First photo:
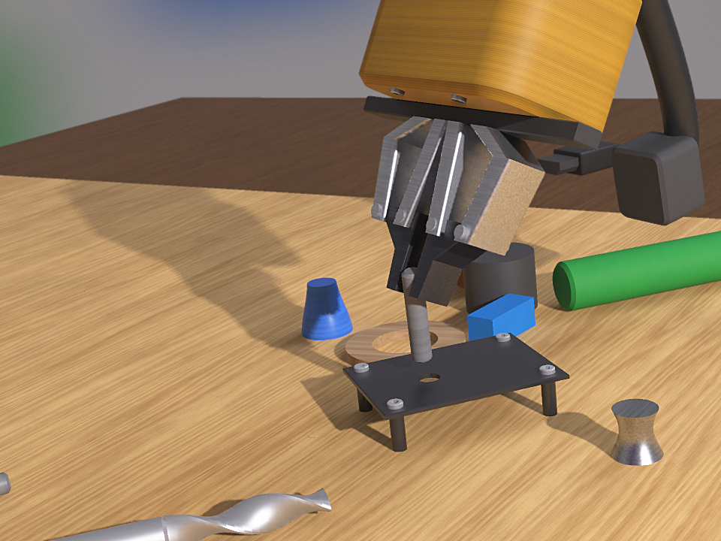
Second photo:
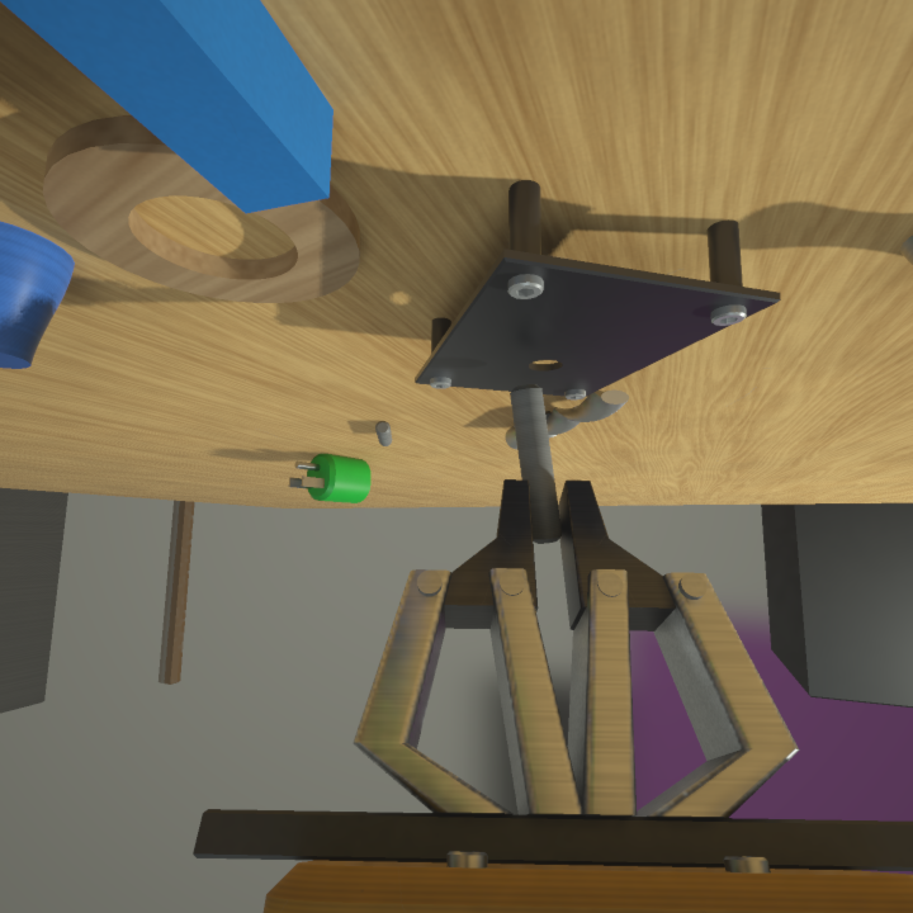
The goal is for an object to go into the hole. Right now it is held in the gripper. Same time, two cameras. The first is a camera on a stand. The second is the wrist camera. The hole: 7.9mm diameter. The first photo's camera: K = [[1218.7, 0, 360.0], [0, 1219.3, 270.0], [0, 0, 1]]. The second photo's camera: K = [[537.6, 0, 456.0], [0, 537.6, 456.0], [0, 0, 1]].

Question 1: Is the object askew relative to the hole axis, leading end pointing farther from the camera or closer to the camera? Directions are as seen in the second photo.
Closer

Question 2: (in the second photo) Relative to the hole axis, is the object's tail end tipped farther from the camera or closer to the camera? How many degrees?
Farther, 8°

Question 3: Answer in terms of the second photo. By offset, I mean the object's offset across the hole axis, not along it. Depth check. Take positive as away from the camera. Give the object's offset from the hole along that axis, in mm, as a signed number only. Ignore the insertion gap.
-1.8

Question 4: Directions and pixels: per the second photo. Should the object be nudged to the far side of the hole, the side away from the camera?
Yes

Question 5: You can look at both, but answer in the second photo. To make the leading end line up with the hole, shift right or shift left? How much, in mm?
Right, 4.6 mm
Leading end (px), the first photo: [422, 359]
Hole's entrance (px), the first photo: [429, 377]
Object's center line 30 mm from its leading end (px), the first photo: [413, 283]
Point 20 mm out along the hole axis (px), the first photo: [423, 323]
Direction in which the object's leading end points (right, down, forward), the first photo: [0.12, 0.88, 0.46]
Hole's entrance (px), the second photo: [545, 365]
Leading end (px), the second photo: [525, 386]
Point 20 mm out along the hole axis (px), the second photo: [546, 452]
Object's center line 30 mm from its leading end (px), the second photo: [543, 519]
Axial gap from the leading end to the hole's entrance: 5.2 mm
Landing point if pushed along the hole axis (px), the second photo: [524, 364]
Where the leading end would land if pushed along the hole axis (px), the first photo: [423, 373]
